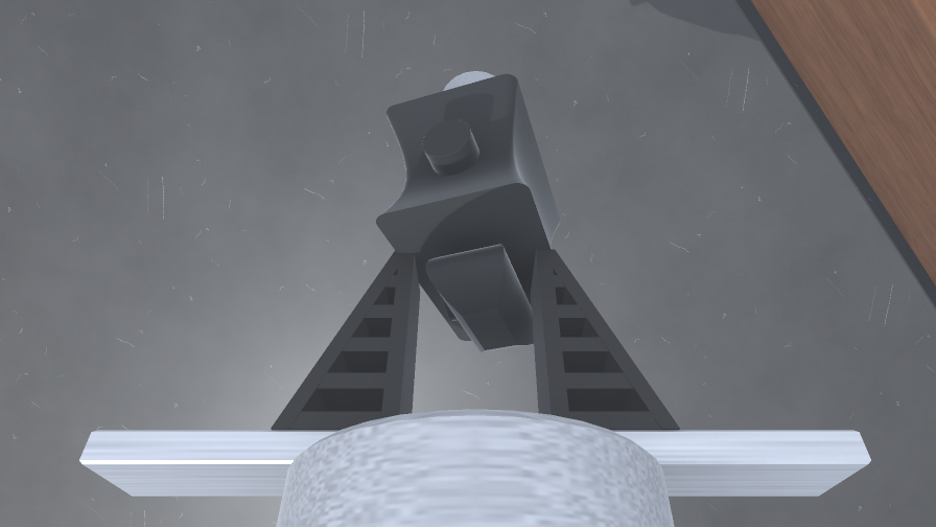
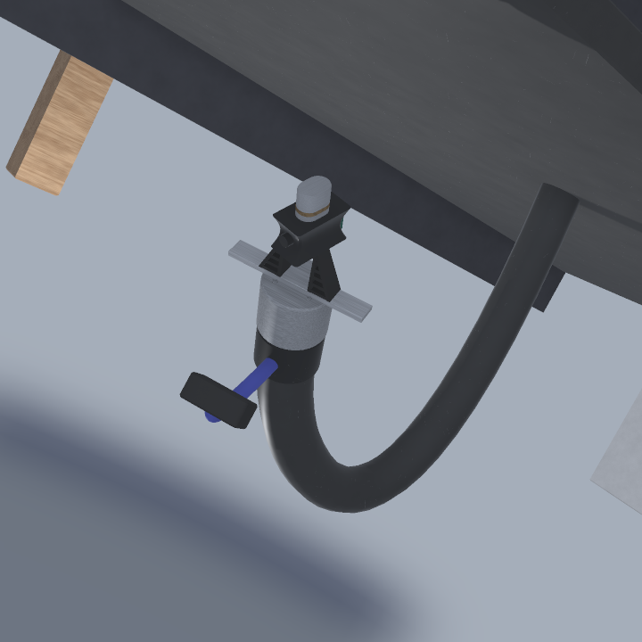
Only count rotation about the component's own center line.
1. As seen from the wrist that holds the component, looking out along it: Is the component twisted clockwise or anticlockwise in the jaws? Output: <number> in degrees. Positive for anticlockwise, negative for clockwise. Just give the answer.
+17.5
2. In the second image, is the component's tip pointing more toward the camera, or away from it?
Toward
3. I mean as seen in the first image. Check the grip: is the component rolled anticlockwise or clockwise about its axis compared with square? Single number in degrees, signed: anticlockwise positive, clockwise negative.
+17.5
